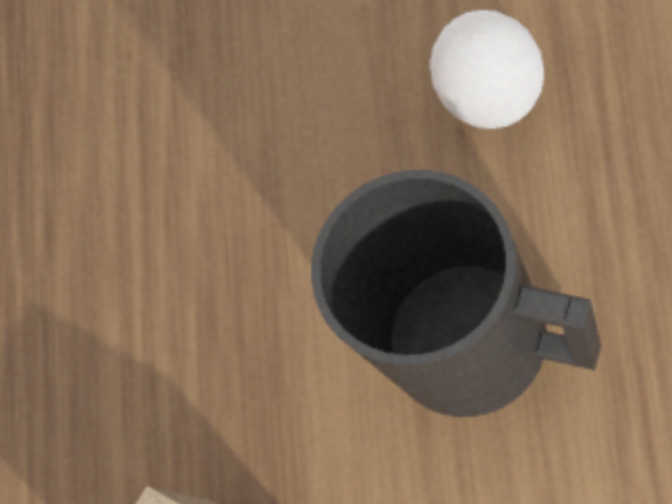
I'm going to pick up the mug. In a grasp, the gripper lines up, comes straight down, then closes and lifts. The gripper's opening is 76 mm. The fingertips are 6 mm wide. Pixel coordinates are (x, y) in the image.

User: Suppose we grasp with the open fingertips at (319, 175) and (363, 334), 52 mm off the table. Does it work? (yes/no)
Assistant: no
